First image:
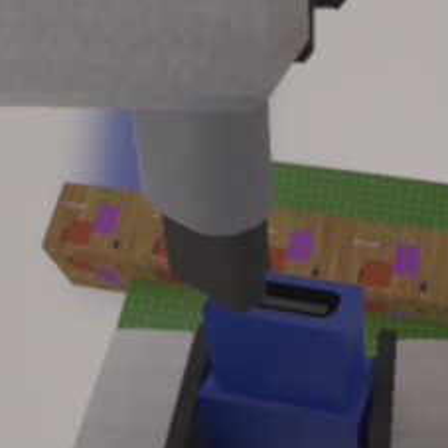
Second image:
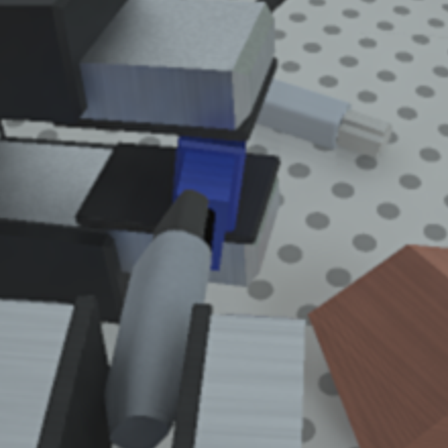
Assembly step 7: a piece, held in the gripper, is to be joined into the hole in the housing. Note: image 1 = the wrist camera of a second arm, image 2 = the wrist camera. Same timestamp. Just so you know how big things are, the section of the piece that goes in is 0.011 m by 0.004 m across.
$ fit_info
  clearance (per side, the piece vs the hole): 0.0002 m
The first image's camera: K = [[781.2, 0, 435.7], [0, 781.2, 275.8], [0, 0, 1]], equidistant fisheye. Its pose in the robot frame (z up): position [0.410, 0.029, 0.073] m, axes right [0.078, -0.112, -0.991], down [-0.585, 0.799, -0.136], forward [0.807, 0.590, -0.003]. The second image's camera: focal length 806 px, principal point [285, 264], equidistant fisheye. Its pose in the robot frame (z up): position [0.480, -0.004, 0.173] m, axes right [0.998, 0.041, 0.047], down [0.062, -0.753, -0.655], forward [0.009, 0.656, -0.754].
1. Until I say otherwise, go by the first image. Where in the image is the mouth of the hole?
[283, 296]
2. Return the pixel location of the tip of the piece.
[216, 283]
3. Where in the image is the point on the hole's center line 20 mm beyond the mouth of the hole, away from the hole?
[270, 106]
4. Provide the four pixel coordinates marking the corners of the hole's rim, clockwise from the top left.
[238, 275], [344, 292], [332, 319], [221, 301]
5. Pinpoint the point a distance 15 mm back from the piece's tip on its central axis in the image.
[201, 141]
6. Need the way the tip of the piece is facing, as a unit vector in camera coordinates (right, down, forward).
[-0.07, 0.80, 0.60]
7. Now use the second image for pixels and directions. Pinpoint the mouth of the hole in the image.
[199, 234]
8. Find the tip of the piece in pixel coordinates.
[181, 215]
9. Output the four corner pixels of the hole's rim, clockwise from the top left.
[186, 204], [217, 208], [210, 263], [182, 259]
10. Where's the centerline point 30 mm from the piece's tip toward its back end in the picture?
[146, 393]
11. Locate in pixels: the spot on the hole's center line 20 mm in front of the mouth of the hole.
[182, 340]
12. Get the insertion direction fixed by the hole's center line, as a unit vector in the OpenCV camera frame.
[0.04, -0.71, 0.70]
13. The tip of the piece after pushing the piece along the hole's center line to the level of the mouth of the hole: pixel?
[183, 203]
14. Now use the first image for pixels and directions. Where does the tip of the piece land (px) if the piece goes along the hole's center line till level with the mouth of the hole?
[219, 304]
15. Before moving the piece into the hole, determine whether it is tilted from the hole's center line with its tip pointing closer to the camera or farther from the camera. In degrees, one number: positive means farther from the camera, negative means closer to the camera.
1
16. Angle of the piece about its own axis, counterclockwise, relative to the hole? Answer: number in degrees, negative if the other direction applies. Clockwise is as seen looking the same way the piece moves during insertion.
-24
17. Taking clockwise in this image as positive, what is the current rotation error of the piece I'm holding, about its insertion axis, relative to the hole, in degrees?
+24°
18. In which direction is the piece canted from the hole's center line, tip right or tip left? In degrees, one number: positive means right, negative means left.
-1
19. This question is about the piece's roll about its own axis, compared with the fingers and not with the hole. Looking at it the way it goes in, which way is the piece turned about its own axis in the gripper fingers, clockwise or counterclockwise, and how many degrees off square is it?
30° clockwise
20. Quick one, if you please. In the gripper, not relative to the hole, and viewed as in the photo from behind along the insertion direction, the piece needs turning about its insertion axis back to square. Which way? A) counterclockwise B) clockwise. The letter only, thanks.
A
